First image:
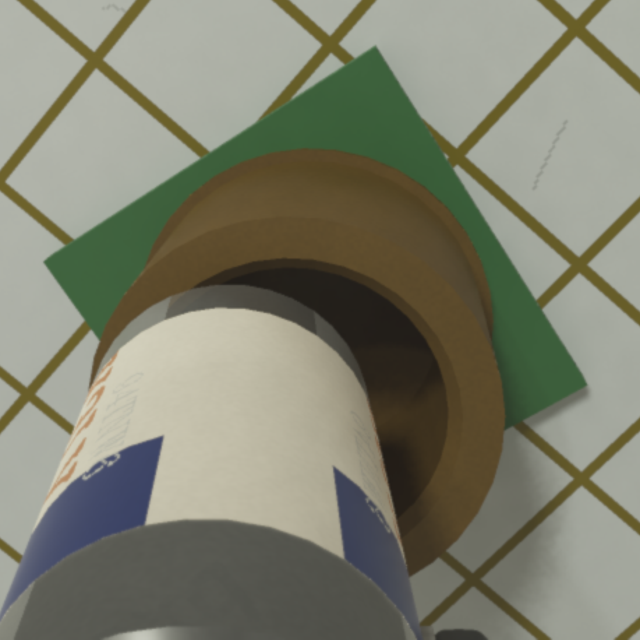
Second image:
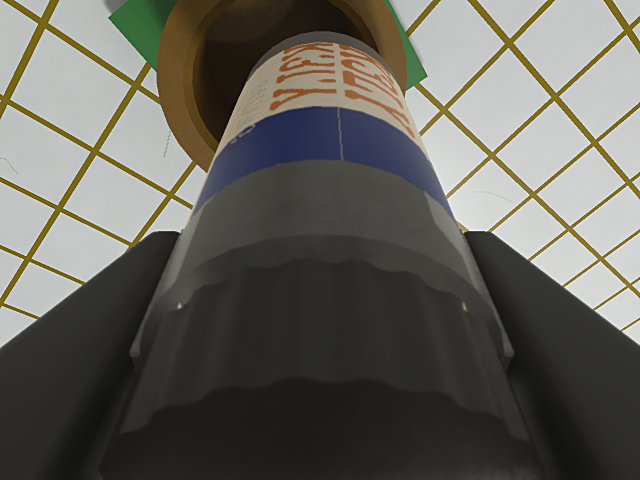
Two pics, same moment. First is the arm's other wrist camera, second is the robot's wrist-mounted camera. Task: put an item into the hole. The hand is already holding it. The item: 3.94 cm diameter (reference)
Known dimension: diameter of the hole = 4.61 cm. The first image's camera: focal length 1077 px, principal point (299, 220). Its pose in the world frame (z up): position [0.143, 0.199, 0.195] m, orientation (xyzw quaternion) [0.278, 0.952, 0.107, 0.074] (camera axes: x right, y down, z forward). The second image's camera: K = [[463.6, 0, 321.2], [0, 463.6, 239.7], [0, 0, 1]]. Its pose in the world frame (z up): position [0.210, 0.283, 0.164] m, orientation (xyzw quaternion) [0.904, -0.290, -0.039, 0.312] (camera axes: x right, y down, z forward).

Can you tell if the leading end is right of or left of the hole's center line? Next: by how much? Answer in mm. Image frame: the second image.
7.6 mm right
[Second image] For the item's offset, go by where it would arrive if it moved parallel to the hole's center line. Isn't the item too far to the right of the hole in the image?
Yes
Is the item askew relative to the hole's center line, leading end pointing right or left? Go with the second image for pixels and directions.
right
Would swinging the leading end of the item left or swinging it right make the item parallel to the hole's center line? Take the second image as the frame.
left
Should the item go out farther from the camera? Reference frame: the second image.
No
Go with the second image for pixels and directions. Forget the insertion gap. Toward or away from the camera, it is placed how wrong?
Too far away from the camera
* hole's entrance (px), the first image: (293, 419)
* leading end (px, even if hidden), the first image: (230, 411)
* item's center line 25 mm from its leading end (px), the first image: (223, 498)
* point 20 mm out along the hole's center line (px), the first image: (279, 484)
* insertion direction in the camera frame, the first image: [0.08, -0.24, 0.97]
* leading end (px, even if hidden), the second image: (321, 114)
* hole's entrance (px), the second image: (285, 92)
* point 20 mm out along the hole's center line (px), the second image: (289, 122)
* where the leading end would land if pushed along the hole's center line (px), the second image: (319, 105)
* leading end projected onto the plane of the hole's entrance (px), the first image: (236, 394)
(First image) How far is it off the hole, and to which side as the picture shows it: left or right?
9.1 mm to the left
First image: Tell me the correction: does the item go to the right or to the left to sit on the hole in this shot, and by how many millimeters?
To the right, 9.1 millimeters
